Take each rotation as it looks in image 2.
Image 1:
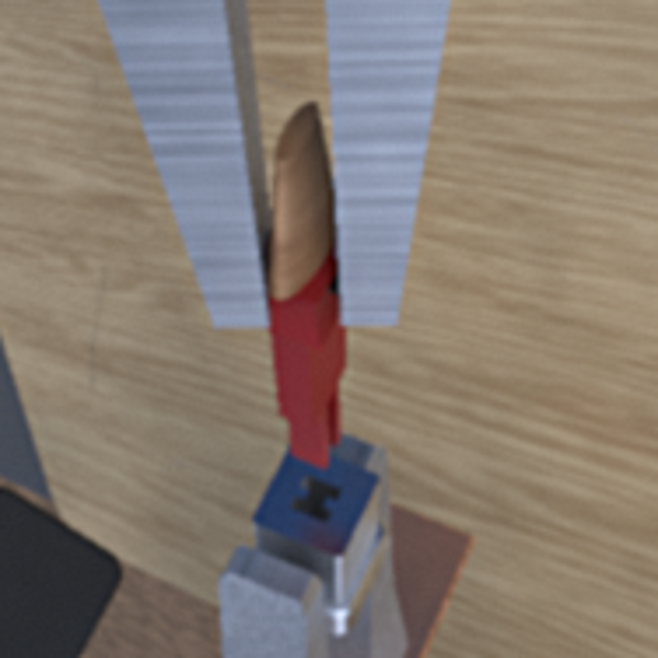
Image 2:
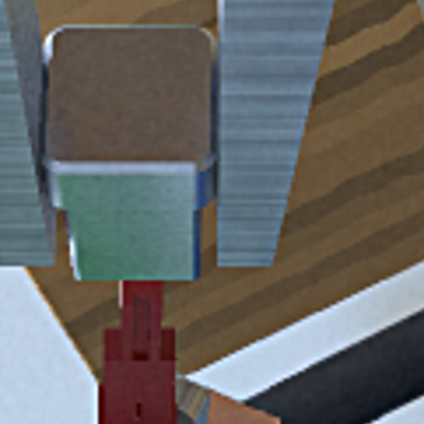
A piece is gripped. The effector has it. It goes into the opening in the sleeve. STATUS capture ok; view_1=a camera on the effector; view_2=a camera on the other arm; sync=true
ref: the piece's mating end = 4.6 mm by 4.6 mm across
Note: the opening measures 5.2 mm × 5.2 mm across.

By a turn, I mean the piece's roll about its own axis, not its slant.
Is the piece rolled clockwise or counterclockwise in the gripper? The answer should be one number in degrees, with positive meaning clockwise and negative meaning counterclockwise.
-25.5
